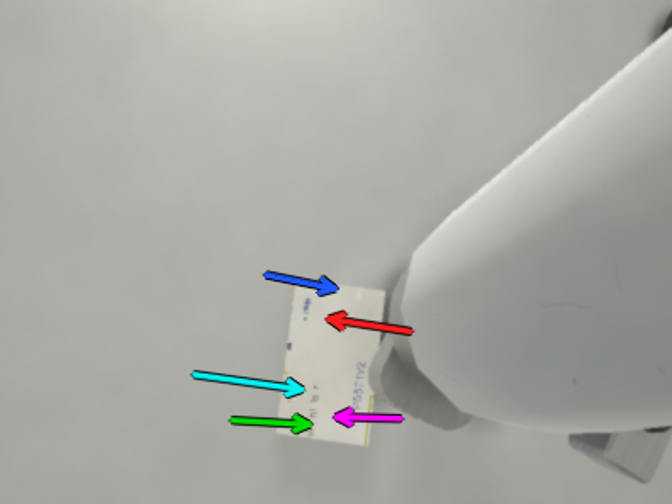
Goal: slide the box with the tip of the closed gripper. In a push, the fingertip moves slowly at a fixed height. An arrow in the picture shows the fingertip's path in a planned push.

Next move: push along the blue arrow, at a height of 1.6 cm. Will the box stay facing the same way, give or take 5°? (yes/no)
no
